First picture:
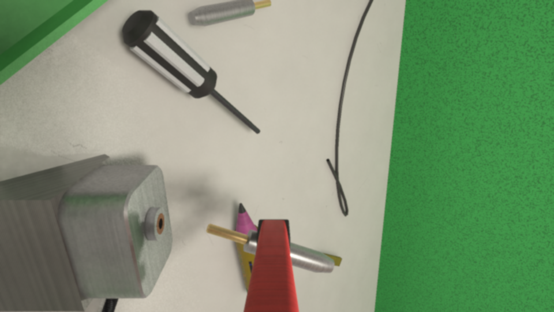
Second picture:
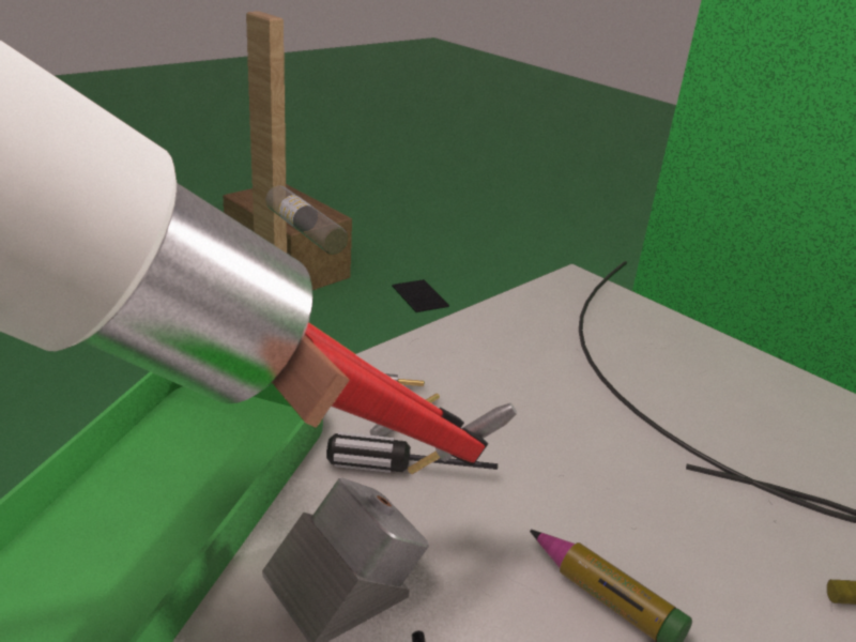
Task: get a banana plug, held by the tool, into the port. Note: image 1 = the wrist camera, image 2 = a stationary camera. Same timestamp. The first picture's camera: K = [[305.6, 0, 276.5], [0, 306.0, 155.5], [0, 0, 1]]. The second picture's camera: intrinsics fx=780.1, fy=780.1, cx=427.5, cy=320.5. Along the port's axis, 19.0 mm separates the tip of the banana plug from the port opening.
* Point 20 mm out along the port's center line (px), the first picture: (209, 223)
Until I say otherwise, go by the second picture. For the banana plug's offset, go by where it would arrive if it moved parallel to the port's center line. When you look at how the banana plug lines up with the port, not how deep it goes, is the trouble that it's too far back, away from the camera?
No
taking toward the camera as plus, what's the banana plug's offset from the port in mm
+1 mm
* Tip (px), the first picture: (207, 227)
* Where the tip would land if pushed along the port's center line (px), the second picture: (386, 503)
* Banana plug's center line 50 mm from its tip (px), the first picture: (313, 260)
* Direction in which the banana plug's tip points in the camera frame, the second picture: [-0.81, 0.53, 0.23]
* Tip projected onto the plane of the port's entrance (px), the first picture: (161, 227)
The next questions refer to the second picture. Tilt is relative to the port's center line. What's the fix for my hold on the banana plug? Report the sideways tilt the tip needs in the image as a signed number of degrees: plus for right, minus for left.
22.1°
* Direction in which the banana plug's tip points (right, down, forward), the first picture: [-0.91, -0.35, -0.23]
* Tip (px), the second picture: (409, 471)
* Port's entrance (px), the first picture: (160, 223)
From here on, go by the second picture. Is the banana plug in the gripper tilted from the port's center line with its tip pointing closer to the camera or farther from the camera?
Farther
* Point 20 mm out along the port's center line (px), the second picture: (408, 467)
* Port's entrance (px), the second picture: (384, 501)
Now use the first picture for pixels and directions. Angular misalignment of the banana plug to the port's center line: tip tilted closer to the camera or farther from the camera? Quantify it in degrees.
Closer, 18.1°
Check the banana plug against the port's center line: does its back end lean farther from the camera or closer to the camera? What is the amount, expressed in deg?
Farther, 18.1°
